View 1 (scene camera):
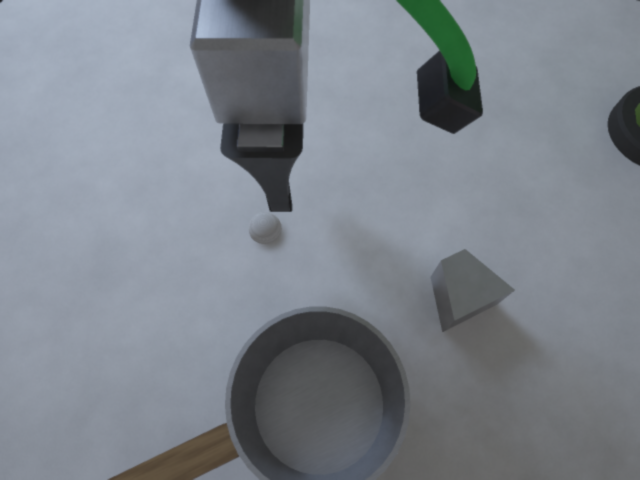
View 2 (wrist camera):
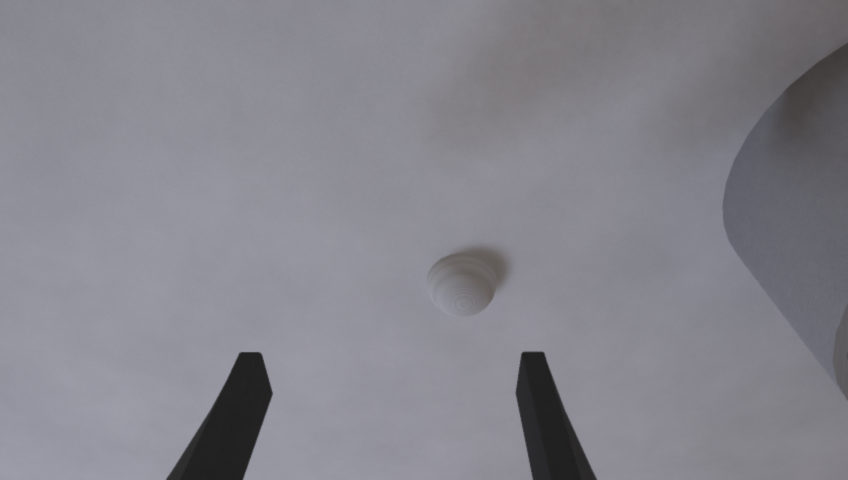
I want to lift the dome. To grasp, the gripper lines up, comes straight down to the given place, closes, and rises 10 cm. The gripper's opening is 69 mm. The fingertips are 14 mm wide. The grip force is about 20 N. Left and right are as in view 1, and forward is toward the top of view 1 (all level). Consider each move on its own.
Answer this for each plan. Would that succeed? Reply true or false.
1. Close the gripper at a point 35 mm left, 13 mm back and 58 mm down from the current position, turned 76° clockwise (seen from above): false
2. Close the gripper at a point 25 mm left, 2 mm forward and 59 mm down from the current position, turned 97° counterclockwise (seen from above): false
